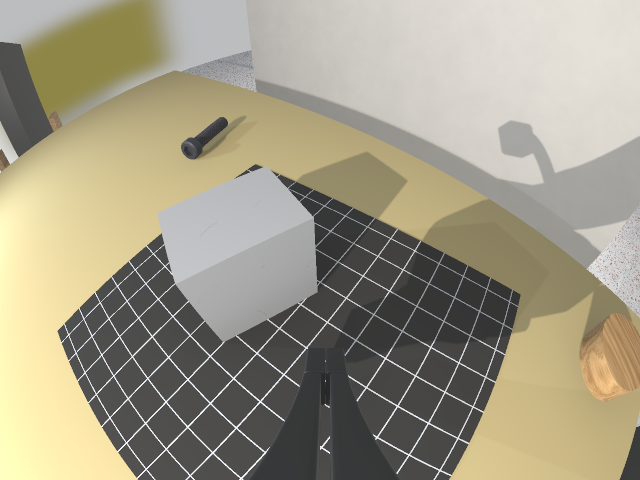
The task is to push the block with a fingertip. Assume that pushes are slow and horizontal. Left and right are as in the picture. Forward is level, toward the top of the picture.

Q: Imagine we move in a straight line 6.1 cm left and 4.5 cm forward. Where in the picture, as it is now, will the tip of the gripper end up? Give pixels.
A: (223, 287)

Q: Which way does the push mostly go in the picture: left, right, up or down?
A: left

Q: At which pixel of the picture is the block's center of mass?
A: (241, 256)

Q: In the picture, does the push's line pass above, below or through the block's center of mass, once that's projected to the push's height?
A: Below it

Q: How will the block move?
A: It slides, and turns clockwise by about 40° (seen from above).

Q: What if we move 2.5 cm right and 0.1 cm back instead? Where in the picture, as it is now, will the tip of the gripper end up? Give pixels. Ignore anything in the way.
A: (375, 364)

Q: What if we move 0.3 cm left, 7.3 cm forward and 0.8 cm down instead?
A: (319, 257)

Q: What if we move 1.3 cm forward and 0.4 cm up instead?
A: (325, 338)

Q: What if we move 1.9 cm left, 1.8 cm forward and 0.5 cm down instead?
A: (290, 335)
